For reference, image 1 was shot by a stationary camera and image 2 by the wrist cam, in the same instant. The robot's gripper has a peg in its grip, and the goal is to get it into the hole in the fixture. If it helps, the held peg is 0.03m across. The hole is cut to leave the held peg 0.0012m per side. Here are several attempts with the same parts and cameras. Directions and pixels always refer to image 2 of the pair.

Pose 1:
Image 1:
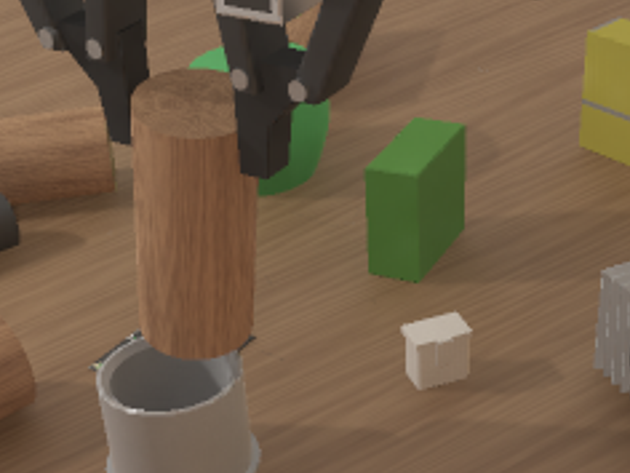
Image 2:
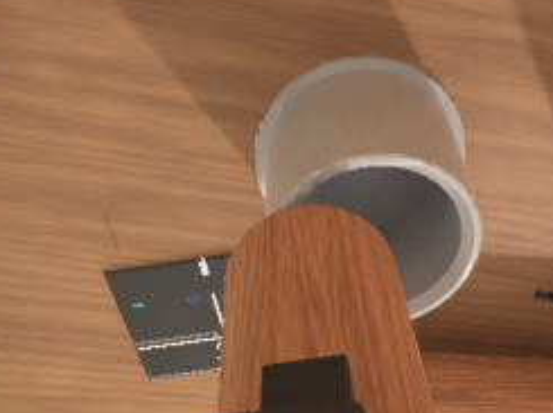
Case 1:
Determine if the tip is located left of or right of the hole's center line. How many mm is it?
left, 11.8 mm
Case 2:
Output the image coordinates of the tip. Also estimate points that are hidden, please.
[311, 284]
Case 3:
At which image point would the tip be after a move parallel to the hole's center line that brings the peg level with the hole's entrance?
[309, 254]
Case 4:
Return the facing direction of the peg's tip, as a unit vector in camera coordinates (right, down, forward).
[-0.07, -0.62, 0.78]

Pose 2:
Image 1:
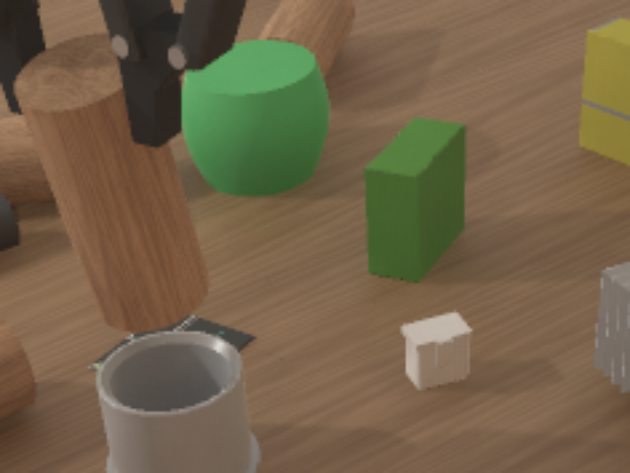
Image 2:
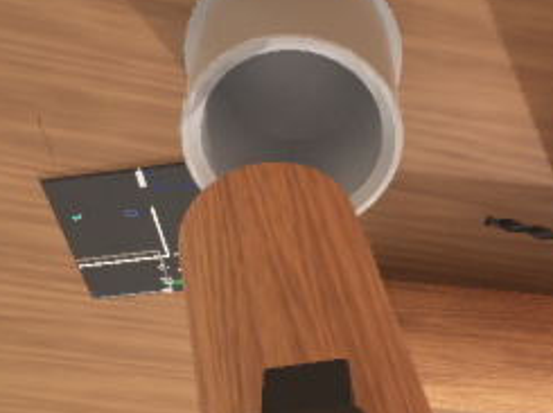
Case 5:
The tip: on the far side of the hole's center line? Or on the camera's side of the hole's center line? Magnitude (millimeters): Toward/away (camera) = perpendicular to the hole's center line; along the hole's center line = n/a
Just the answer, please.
far side, 6.4 mm
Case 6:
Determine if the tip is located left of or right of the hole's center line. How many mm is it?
left, 3.2 mm
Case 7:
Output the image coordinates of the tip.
[269, 242]
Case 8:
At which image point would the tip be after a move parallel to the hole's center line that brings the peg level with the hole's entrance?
[272, 175]
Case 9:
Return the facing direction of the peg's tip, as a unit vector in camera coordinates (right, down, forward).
[-0.20, -0.72, 0.66]
